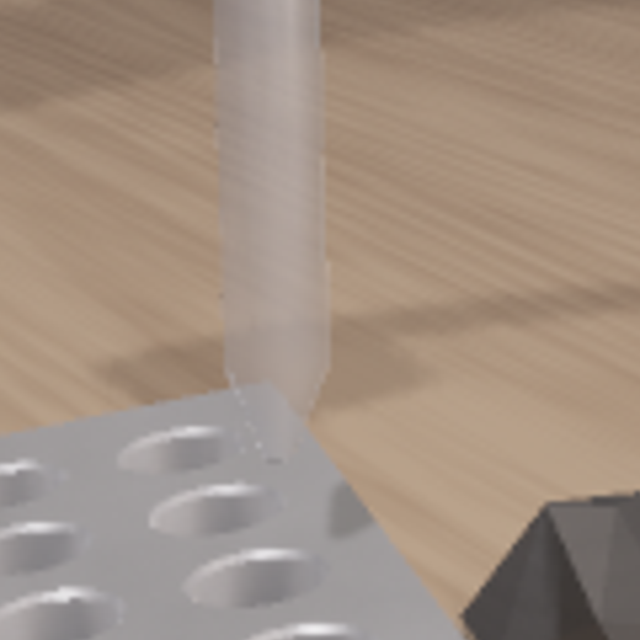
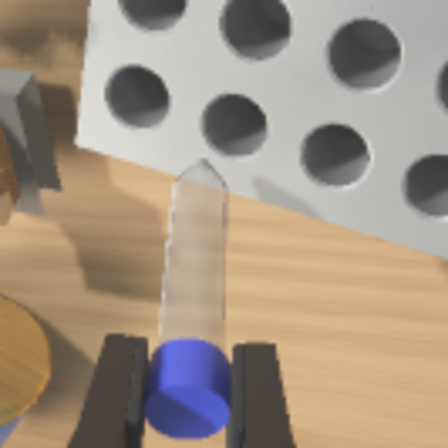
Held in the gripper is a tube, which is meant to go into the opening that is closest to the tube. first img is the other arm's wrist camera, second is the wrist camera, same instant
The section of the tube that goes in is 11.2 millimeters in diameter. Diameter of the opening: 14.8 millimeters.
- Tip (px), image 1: (279, 459)
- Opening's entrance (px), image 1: (256, 577)
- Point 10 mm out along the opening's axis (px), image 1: (246, 494)
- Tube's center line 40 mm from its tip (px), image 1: (268, 80)
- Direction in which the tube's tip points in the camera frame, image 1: [0.05, 0.99, 0.16]
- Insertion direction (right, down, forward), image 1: [0.18, 0.88, 0.43]
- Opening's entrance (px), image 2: (235, 127)
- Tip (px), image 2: (202, 163)
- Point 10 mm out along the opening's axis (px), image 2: (223, 144)
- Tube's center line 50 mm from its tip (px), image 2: (191, 333)
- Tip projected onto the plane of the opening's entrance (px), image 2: (220, 138)
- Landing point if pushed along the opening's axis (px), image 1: (294, 580)

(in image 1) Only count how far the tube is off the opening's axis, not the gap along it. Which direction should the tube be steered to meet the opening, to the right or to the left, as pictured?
It should be steered to the left.

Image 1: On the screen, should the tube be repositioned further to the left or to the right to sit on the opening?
It should be repositioned further to the left.

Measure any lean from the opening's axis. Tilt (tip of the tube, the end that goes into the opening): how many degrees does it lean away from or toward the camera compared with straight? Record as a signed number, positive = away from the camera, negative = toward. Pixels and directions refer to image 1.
-18°

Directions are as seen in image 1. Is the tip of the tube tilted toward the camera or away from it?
toward

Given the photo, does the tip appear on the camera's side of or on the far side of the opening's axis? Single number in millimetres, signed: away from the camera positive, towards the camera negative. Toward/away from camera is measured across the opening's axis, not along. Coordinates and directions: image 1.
-2.2

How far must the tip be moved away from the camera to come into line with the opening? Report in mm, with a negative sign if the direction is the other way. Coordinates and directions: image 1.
+2.2

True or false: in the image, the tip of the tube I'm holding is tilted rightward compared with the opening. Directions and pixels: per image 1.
False

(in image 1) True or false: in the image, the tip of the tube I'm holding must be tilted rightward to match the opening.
True
